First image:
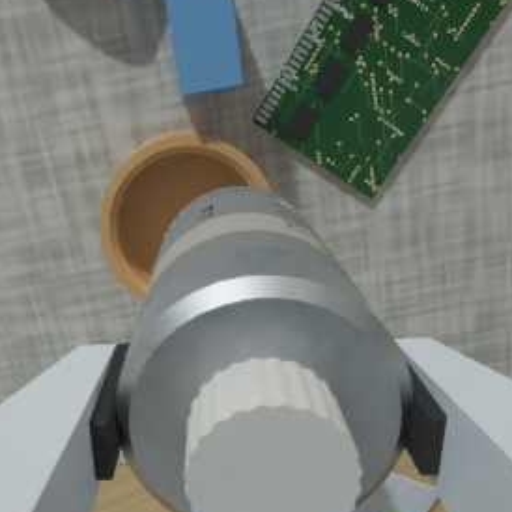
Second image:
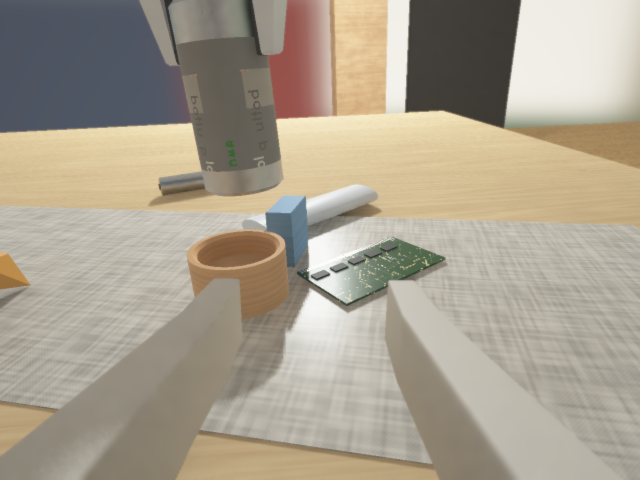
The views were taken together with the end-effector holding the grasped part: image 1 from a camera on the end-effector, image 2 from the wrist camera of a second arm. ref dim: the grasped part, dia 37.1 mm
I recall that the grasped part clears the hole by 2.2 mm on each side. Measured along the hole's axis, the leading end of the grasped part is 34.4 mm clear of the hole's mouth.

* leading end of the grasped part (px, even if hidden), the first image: (238, 265)
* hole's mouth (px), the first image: (188, 229)
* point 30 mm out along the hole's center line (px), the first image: (190, 253)
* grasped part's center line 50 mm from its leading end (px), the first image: (250, 343)
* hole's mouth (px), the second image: (236, 247)
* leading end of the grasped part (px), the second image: (245, 186)
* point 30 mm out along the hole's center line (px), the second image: (229, 192)
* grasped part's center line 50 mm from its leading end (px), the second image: (226, 73)
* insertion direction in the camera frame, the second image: [0.04, 0.92, 0.40]
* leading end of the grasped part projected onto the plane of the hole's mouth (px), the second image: (253, 251)
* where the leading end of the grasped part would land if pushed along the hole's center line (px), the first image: (227, 235)

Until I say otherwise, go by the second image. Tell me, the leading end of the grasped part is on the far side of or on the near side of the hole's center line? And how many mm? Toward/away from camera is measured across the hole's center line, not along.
near side, 7.7 mm

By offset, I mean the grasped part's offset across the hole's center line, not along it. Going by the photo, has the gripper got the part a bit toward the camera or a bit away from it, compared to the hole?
A bit toward the camera, 7.7 mm.

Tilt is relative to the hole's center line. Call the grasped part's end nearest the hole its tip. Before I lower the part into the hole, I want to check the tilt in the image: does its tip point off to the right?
Yes

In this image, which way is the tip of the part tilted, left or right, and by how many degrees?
Right, 2 degrees

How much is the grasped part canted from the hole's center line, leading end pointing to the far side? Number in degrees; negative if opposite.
-1
